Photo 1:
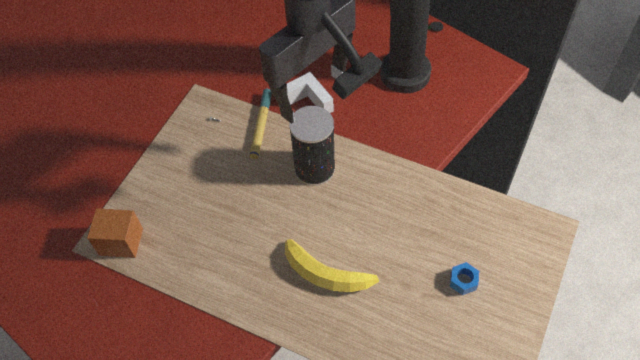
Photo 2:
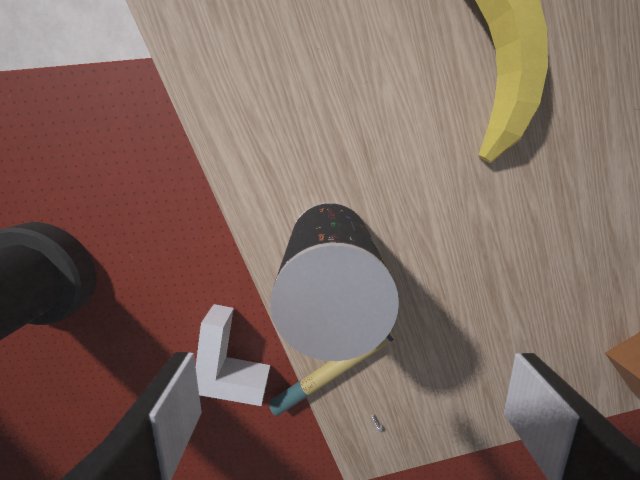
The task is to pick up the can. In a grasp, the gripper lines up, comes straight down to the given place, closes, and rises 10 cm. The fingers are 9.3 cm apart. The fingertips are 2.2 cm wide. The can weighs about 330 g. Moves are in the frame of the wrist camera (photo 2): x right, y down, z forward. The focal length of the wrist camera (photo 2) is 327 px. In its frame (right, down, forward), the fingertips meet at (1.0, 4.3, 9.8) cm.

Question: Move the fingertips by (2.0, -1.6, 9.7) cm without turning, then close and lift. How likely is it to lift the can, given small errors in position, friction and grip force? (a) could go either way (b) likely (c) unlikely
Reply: c
